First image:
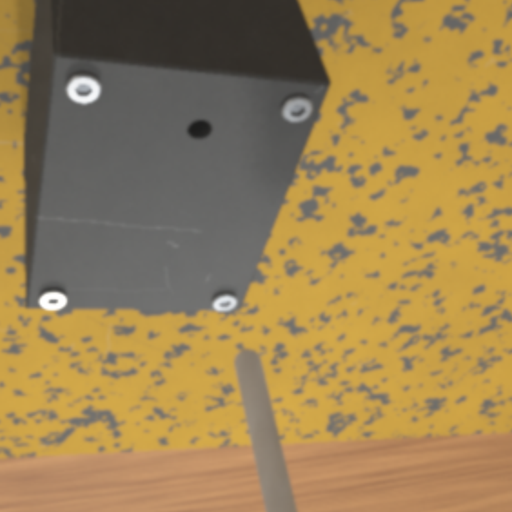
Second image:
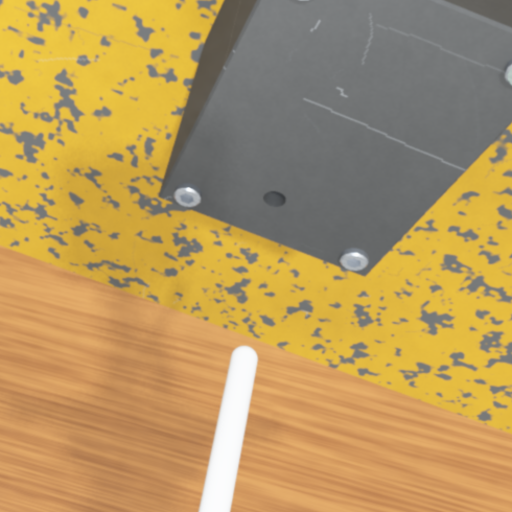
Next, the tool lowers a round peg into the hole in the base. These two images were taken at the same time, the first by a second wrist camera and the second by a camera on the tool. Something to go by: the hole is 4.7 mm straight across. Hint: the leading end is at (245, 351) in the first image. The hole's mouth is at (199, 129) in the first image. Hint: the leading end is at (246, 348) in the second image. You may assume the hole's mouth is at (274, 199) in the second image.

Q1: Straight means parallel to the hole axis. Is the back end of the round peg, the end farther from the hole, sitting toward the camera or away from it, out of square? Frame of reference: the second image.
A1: Toward the camera
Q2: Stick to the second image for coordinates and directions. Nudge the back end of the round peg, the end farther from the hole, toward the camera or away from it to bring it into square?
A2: Away from it
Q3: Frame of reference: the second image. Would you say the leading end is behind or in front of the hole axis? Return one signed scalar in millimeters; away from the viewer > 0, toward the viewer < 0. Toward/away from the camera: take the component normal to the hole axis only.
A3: -9.7
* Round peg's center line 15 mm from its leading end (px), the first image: (264, 435)
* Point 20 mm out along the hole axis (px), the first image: (216, 205)
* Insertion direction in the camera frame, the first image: [-0.19, -0.74, 0.65]
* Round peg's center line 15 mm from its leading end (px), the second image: (231, 425)
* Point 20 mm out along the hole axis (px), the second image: (261, 272)
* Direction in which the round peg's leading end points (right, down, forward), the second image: [0.26, -0.70, 0.66]
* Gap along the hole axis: 44.0 mm
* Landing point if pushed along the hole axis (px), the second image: (279, 166)
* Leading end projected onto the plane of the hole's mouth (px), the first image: (205, 166)
